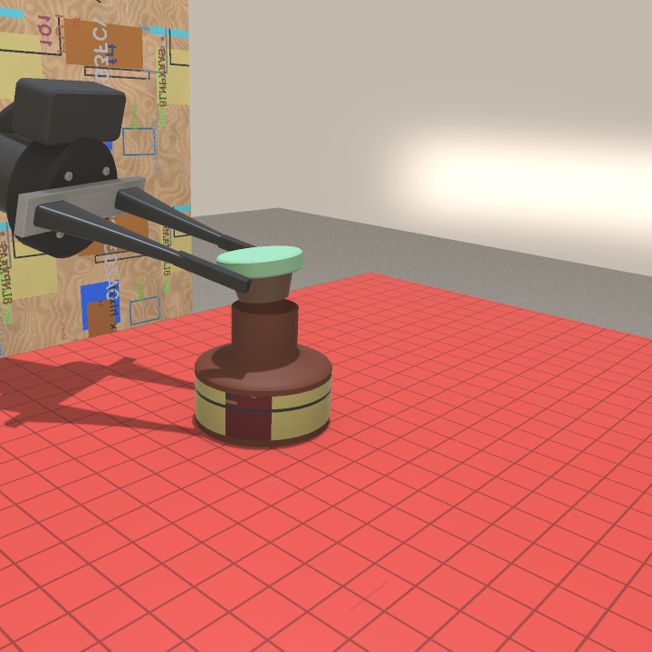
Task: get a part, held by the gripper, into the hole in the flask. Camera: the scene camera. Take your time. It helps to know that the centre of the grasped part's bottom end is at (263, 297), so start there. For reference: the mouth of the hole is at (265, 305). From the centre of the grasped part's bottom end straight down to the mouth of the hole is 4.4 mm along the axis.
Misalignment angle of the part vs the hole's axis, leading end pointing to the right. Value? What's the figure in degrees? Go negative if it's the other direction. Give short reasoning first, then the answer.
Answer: Leading end at (263, 297)
20 mm back along its center line: (260, 261)
If it were straight, that would be at (264, 261)
The difference has a component of 4.4 px to the left
At about 1.87 px/mm, that's 4.4 / 1.87 = 2.4 mm
Its back end leans asin(2.4 / 20) = 7° that way, so its leading end points to the right
So: +7
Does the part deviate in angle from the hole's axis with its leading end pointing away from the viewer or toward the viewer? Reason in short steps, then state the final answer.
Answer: If it were straight, the part would be seen about 75° from end-on
It's seen about 77° from end-on
Its back end leans 77 - 75 = 2° away from the viewer, so its leading end points toward the viewer
So: toward
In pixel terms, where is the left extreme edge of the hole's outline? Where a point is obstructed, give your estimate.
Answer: (234, 304)
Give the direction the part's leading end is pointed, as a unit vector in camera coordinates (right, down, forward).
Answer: [0.08, 0.96, 0.27]
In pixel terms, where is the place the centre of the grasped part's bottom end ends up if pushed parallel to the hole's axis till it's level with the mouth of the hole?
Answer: (263, 304)
